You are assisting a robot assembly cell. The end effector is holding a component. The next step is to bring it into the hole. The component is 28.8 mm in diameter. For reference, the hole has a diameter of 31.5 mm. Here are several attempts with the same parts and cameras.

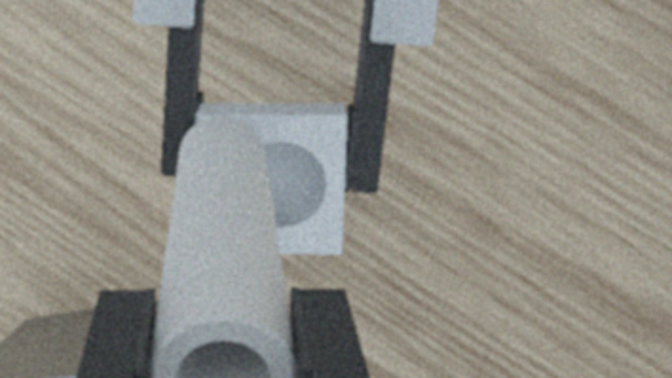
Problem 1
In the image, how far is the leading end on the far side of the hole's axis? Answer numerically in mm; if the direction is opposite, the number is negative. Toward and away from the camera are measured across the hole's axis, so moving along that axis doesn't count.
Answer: -9.3

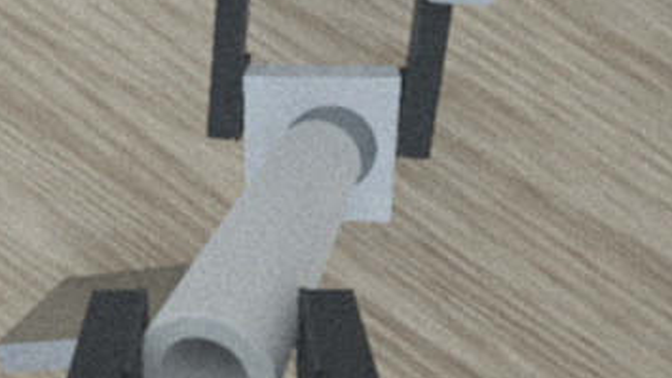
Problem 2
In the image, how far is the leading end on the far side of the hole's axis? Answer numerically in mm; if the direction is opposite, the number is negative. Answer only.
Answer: 2.5

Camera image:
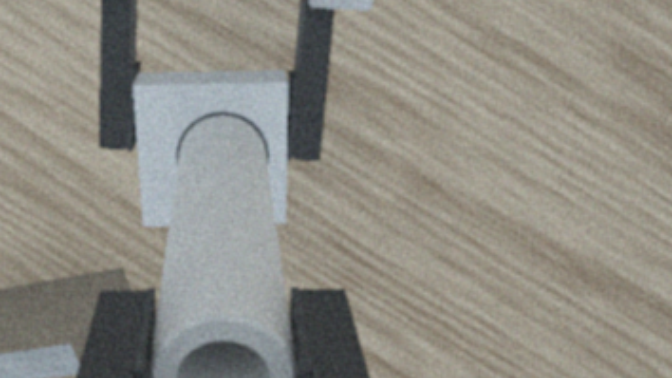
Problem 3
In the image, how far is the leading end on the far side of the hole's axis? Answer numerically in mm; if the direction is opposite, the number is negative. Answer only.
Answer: 0.0
